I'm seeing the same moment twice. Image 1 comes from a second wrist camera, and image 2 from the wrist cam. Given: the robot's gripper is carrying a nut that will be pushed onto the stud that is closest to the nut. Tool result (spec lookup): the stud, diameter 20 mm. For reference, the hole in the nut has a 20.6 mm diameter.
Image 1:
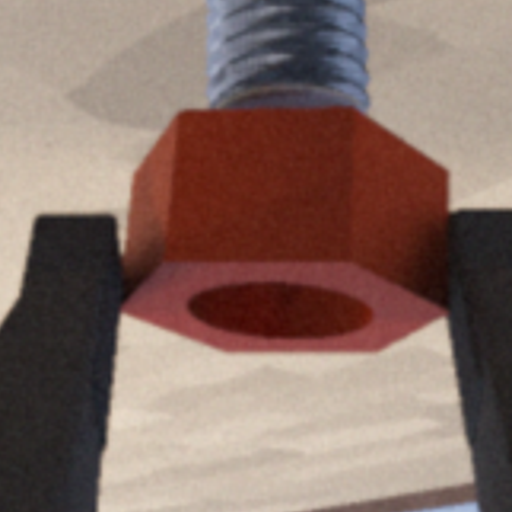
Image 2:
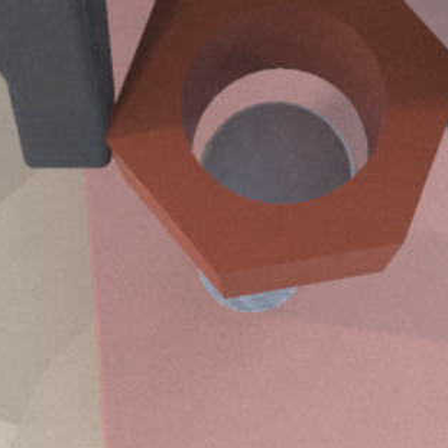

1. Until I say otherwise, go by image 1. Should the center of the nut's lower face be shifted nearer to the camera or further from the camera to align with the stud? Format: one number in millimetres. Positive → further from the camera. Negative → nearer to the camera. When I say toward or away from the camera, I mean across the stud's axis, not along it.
1.1
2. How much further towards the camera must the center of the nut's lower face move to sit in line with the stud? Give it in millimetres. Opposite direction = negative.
-1.1
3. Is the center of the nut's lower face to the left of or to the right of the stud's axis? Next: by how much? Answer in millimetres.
Left, 0.2 mm
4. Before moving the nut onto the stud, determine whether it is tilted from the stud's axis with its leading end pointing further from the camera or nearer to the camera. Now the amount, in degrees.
0 deg
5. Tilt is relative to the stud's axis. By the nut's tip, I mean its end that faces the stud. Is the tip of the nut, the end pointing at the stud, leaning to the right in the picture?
Yes
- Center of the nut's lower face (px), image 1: (287,170)
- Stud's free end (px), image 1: (288,130)
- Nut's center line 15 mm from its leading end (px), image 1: (281,295)
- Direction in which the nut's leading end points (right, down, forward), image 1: [0.05, -0.91, 0.42]
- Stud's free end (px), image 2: (277,175)
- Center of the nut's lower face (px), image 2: (279,153)
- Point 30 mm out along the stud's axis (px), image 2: (305,88)
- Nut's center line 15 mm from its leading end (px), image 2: (282,110)
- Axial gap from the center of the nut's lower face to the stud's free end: 5.6 mm
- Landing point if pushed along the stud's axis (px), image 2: (275,166)
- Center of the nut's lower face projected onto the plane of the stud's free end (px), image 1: (286,126)
